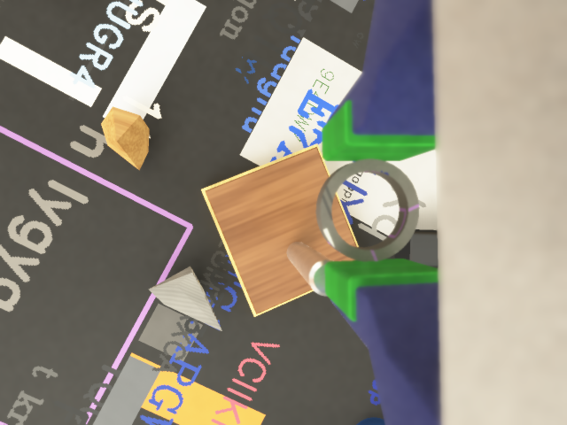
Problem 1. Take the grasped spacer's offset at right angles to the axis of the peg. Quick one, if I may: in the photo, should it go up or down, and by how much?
Down, 22.7 mm
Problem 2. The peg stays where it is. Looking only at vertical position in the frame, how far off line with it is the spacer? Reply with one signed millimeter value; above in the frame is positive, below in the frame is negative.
+22.7 mm
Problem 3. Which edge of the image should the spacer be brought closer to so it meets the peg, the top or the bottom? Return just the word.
bottom
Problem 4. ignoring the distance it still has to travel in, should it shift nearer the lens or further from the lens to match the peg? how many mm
nearer the lens, 2.9 mm
